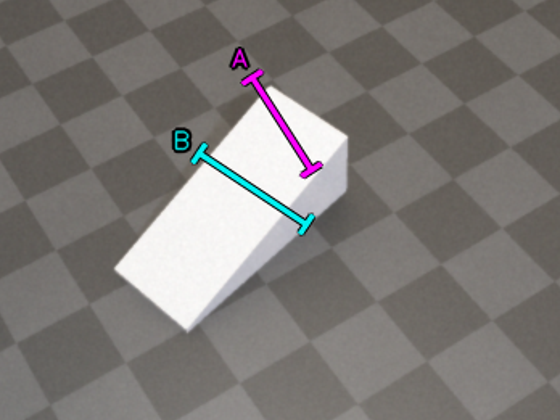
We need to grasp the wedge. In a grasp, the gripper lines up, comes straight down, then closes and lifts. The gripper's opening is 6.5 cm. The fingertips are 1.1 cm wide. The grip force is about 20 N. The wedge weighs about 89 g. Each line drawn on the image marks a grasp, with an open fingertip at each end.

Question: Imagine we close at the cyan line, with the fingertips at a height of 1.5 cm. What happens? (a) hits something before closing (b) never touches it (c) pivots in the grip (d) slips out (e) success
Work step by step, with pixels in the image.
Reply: Open fingertips: (199, 153) and (306, 224)
Way in: clear.
The fingers overlap it by 1.2 cm from their tips.
Width at the pads: 4.6 cm
Once gripped, the pads press on it head-on.
Weight: about 89 g
Center of mass: (254, 194), 0.1 cm horizontally from the middle of where it's gripped
The pads can hold that.
Answer: e
